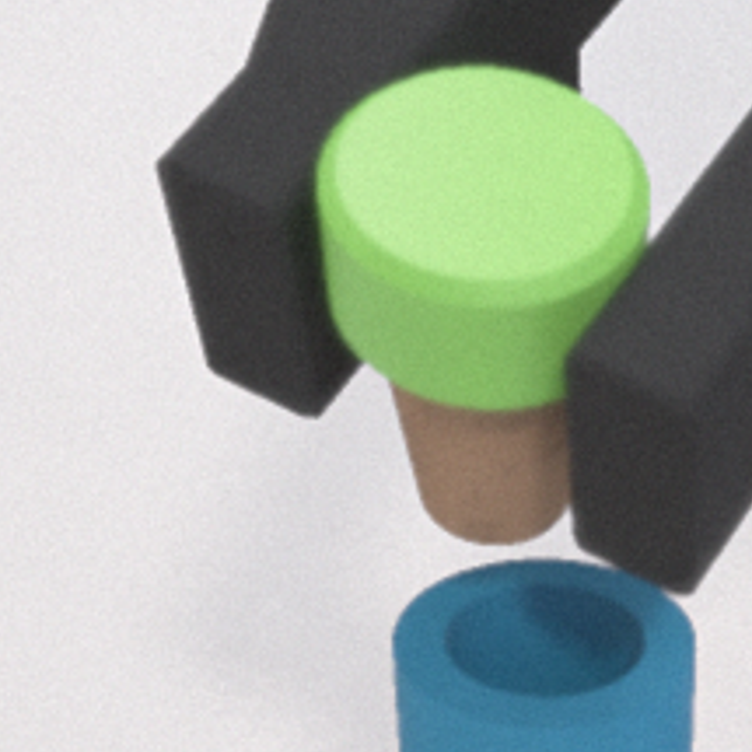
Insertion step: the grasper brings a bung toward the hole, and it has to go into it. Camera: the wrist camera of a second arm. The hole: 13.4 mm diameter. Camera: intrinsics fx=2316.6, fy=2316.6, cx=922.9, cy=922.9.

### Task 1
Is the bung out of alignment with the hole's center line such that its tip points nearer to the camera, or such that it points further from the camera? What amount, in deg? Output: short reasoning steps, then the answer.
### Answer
If it were straight, the bung would be seen about 59° from end-on
It's seen about 39° from end-on
Its rear end leans 59 - 39 = 20° nearer to the camera, so its tip points further from the camera
Final answer: Further, 20°
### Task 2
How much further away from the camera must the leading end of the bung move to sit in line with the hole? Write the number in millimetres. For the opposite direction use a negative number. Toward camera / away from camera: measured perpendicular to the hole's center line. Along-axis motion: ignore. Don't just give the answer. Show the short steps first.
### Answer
Tip at (495, 485), hole at (545, 639)
Gap along the axis ≈ 10.4 mm
Pushed straight in, it lands at (499, 621)
Its miss has a component of 18.1 px further from the camera
Scale that way ≈ 8.35 px/mm
Offset = 18.1 / 8.35 = 2.2 mm
Final answer: -2.2
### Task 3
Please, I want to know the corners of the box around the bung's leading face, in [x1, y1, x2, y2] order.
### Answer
[418, 427, 572, 546]
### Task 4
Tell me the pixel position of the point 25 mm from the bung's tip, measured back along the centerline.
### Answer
(486, 194)
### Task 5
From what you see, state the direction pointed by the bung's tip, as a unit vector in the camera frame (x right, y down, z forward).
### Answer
[-0.14, 0.48, 0.86]
